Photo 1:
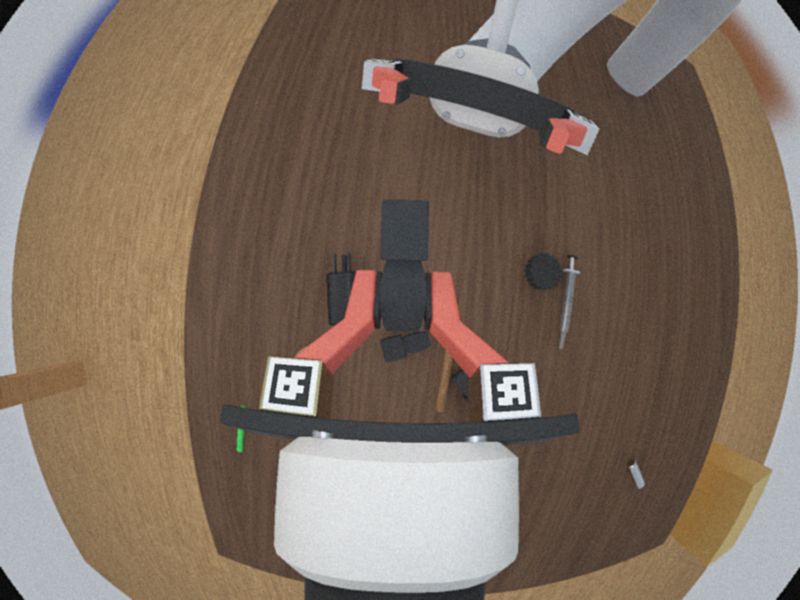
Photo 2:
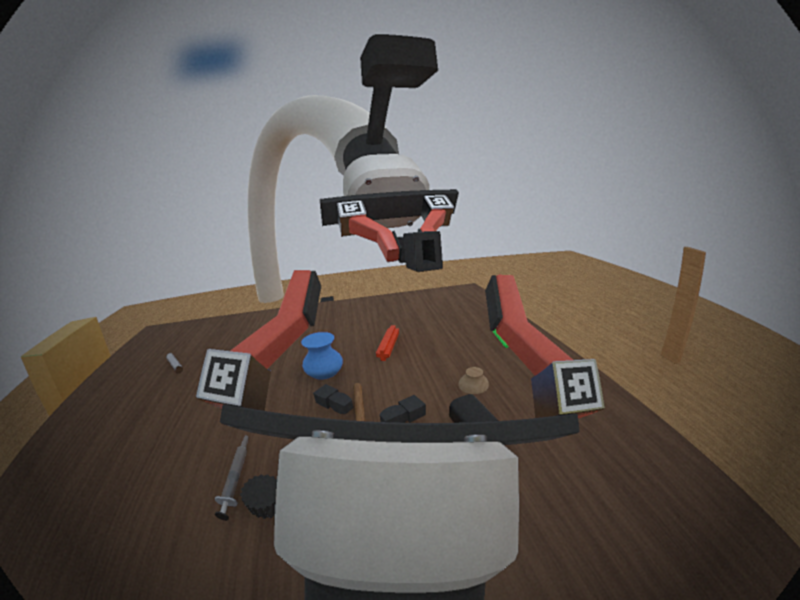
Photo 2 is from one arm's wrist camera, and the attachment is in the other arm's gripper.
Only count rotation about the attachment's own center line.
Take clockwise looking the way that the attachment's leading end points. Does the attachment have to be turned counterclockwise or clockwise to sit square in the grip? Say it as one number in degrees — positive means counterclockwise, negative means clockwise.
0.0
